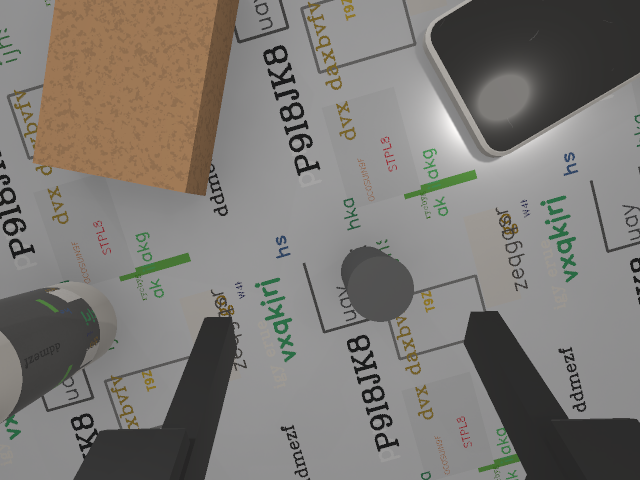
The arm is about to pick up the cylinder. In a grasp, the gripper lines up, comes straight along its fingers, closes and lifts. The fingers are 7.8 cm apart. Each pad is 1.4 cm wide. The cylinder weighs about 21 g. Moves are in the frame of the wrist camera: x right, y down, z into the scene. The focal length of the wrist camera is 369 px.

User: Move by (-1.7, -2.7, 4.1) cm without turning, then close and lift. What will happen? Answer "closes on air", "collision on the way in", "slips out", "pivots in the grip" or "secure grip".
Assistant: collision on the way in

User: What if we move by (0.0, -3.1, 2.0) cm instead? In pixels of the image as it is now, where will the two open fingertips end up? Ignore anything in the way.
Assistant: (246, 239) and (446, 235)

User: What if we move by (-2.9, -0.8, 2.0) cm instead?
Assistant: (172, 298) and (371, 294)

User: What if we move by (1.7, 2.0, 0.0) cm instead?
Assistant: (286, 391) and (517, 386)

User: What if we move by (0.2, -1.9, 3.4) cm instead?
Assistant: (257, 267) and (440, 263)

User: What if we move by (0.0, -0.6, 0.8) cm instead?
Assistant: (240, 310) and (459, 306)

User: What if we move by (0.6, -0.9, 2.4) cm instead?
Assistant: (264, 293) and (458, 289)

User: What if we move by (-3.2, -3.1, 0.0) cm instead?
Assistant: (139, 239) and (371, 234)

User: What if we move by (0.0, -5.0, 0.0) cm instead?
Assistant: (234, 183) and (466, 178)
